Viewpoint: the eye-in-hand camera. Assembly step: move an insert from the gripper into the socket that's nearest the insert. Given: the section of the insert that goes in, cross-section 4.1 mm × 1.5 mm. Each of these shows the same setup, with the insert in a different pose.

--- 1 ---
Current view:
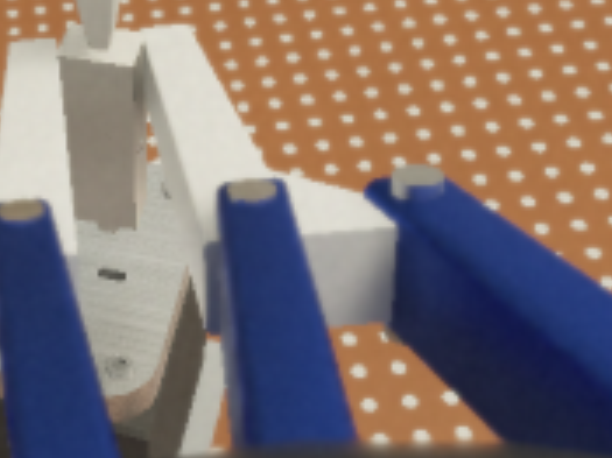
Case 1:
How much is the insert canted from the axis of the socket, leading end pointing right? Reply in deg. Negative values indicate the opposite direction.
0
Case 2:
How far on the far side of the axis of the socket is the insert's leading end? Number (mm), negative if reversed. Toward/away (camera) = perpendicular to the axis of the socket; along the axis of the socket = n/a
-0.1
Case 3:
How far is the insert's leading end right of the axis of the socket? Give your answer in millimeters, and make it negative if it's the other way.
0.0

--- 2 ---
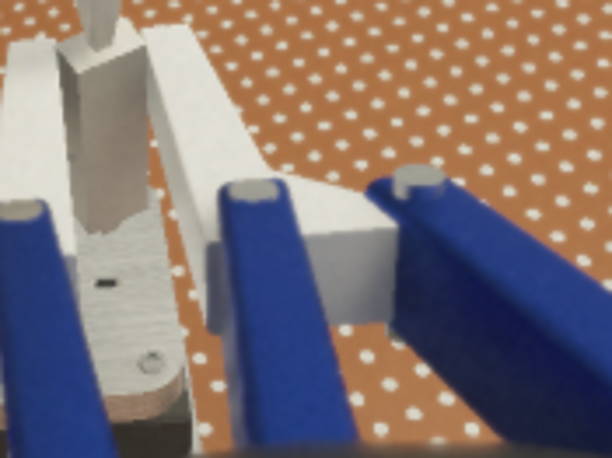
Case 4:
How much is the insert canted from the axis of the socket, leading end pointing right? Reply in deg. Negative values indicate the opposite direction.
-1
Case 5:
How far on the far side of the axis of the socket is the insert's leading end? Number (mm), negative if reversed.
-6.3
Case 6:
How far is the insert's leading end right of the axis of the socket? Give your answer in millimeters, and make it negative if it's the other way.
1.2

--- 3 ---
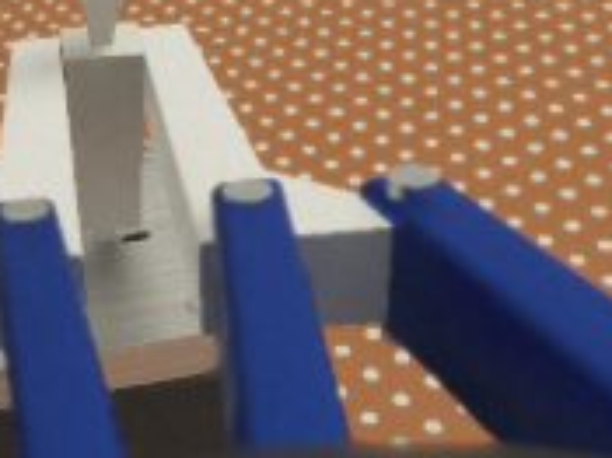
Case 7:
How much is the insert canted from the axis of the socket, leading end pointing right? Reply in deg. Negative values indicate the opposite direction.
-3
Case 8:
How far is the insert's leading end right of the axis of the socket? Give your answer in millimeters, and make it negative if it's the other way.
-4.6

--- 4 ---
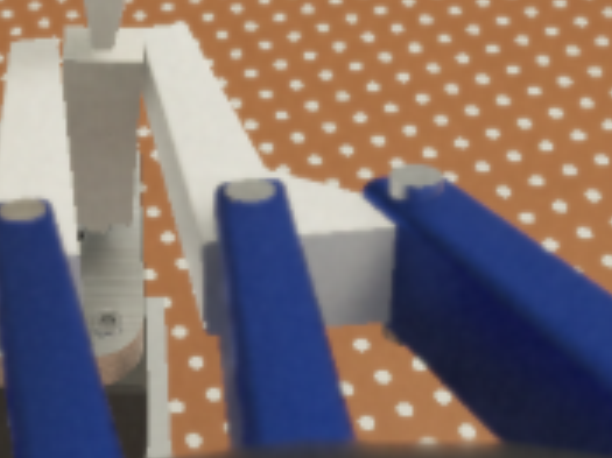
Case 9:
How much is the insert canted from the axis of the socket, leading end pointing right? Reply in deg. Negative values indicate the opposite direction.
-3
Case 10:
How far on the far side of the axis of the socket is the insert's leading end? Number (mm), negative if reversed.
-0.1
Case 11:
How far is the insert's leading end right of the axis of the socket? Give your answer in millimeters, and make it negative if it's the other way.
4.5

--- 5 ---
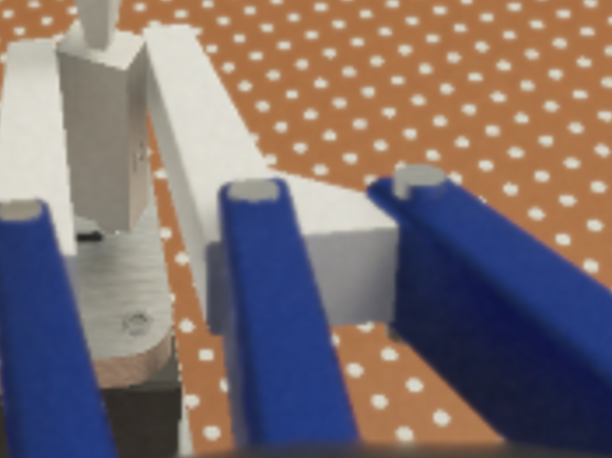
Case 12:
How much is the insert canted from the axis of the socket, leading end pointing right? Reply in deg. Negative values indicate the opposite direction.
0
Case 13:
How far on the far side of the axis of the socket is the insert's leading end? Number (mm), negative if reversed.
-0.7
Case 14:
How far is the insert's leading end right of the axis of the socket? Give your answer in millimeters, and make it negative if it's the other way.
3.3

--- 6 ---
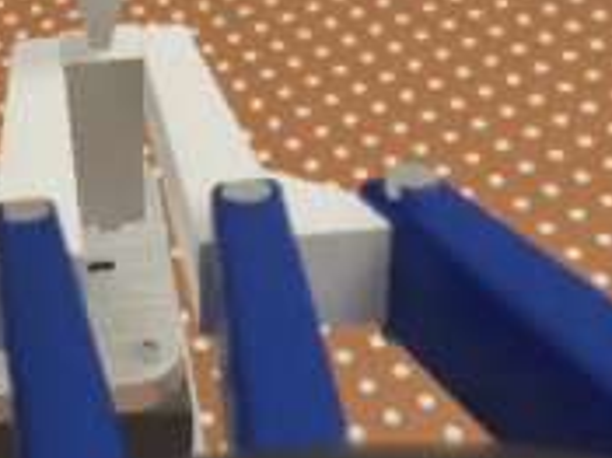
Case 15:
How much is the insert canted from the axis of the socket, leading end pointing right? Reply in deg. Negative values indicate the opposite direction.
-1
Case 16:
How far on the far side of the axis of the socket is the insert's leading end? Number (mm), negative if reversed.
-0.5
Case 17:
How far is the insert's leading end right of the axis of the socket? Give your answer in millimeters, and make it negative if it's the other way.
1.9

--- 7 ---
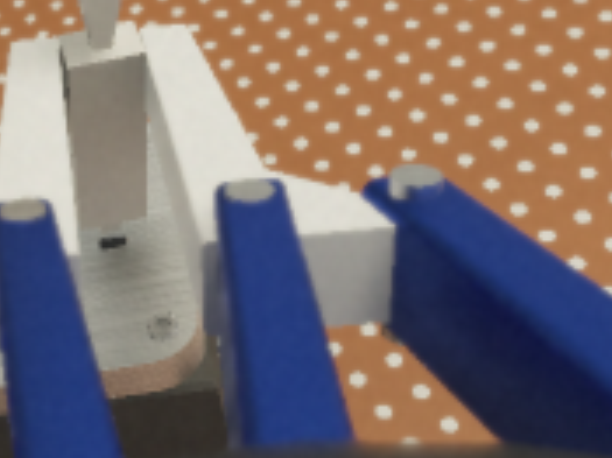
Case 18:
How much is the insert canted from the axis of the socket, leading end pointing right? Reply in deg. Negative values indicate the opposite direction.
-9
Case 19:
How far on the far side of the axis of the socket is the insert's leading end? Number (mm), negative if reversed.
1.1

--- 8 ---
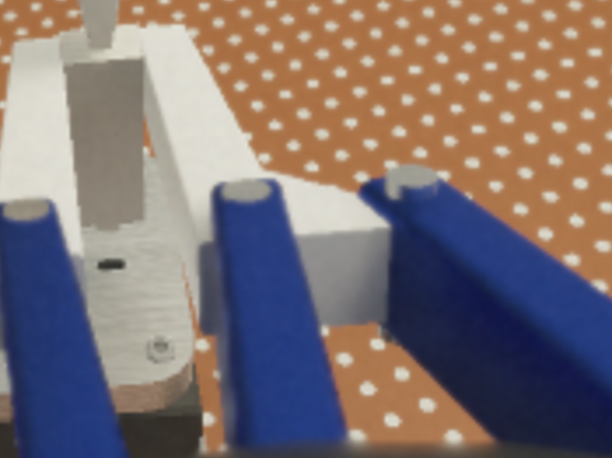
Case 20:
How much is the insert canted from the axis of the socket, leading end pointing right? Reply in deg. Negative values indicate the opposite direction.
0
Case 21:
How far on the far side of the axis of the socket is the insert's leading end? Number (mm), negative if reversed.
0.0
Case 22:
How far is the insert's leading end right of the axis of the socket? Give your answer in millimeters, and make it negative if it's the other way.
0.0
